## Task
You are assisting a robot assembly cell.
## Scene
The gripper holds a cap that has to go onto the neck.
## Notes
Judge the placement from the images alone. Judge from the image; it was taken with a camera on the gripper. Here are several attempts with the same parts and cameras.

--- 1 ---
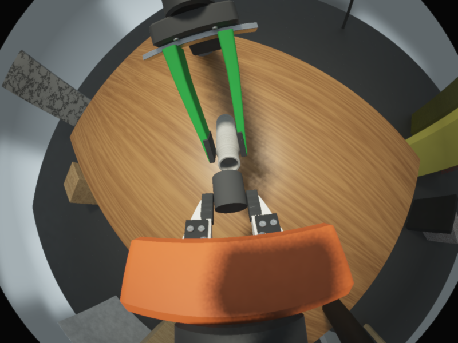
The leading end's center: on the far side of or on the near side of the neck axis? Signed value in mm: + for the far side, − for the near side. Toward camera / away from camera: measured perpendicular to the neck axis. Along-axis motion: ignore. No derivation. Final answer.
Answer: 1.3
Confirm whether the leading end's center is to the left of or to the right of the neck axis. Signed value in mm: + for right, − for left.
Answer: -3.0
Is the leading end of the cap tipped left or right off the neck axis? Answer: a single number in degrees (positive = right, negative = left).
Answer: -2.6
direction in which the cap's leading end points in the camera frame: [-0.11, -0.84, 0.53]

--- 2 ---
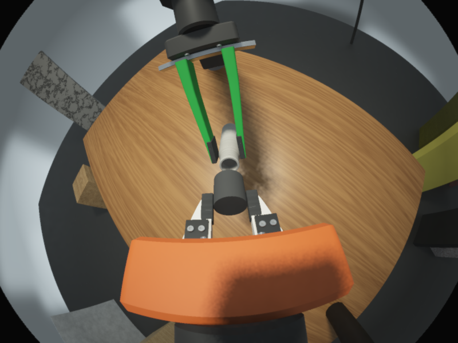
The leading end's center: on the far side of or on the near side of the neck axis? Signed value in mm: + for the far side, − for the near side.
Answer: -3.0
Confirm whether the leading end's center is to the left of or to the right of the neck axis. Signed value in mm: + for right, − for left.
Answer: -0.4
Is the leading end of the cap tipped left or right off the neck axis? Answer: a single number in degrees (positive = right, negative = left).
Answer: -4.4
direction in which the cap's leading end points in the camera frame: [-0.05, -0.66, 0.75]

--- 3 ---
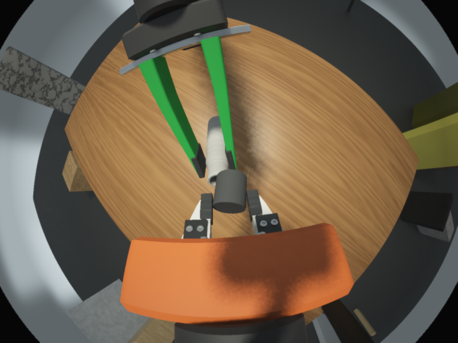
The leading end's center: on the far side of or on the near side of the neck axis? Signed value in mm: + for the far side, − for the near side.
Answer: -9.8
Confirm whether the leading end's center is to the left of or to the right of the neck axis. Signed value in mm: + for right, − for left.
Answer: 12.8
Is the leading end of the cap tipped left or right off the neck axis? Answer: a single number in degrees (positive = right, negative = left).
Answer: 8.7
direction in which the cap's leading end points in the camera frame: [0.09, -0.82, 0.56]

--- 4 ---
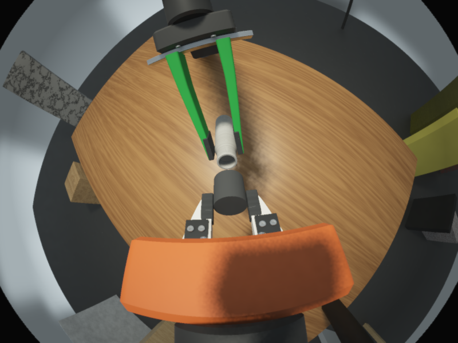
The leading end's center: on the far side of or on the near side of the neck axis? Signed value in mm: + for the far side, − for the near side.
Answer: 0.0
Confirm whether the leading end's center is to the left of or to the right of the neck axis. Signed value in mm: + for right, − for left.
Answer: 0.0
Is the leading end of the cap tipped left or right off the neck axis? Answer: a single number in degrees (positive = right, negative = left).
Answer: 0.0
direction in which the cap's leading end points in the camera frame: [-0.05, -0.66, 0.75]

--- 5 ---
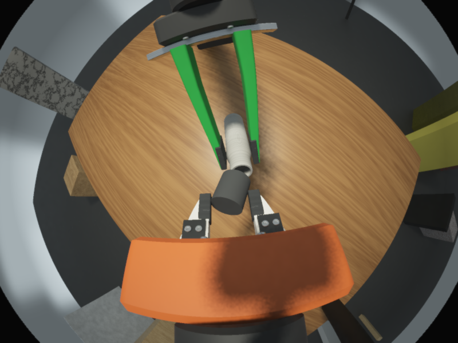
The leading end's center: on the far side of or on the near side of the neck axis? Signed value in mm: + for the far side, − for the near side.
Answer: -1.0
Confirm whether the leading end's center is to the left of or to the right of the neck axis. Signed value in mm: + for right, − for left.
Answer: -6.2
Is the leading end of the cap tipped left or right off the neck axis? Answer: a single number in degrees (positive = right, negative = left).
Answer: 20.7
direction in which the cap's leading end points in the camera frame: [0.30, -0.70, 0.65]

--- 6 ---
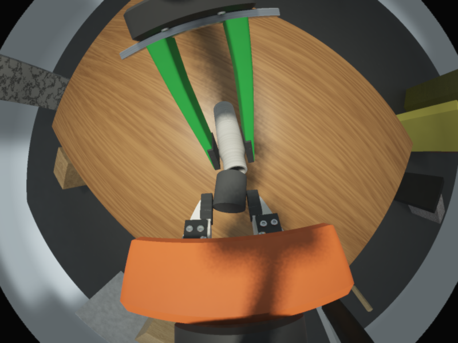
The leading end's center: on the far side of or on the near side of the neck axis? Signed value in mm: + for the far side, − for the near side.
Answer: -0.8
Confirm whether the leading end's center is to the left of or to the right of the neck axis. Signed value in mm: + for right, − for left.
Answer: -4.8
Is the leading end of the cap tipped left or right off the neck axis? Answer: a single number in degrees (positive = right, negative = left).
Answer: 12.8
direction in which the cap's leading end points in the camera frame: [0.09, -0.84, 0.53]
